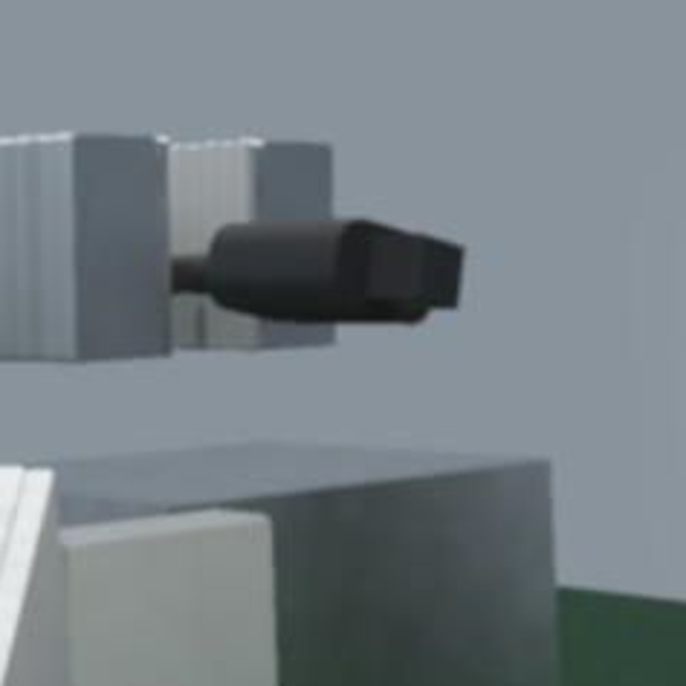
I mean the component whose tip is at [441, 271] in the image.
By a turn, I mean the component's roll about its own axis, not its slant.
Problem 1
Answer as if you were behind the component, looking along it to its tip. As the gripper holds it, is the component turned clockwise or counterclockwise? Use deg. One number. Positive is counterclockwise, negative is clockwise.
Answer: 12

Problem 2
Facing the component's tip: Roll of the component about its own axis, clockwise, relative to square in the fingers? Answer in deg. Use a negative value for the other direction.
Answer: 12
